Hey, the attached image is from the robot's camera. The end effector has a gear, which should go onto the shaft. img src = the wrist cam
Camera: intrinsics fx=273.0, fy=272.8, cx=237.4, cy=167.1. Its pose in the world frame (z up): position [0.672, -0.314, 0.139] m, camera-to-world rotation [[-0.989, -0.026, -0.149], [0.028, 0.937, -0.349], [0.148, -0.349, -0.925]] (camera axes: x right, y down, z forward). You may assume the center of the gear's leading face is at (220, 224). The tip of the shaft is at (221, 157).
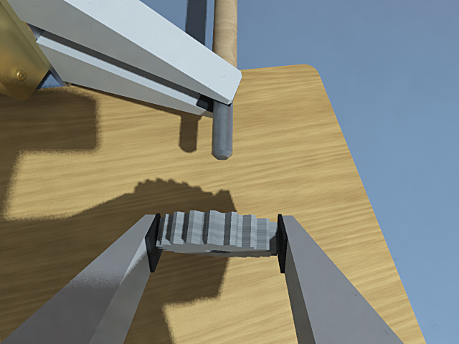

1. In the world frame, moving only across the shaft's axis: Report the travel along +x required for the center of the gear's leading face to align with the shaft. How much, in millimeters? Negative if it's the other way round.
0.0
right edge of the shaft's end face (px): (228, 158)
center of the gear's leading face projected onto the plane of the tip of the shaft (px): (221, 157)

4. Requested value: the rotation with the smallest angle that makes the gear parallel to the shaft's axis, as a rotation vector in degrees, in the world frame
[-2, 0, 3]
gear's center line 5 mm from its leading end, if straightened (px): (219, 238)

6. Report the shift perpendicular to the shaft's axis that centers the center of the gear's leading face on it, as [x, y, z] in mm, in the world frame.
[0.0, 0.0, -0.1]

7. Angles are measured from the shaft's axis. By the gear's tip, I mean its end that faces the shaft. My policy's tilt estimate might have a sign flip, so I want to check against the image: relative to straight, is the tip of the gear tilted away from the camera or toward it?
The tip is tilted away from the camera.

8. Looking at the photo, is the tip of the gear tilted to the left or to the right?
To the right.
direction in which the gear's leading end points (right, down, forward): [0.05, -0.92, 0.39]

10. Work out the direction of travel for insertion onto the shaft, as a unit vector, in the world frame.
[-0.03, -1.00, 0.01]
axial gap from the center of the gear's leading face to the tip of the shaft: 26.9 mm

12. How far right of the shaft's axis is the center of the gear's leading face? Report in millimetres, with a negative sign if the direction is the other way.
0.0

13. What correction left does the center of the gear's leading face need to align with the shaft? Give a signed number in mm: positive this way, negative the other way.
0.0
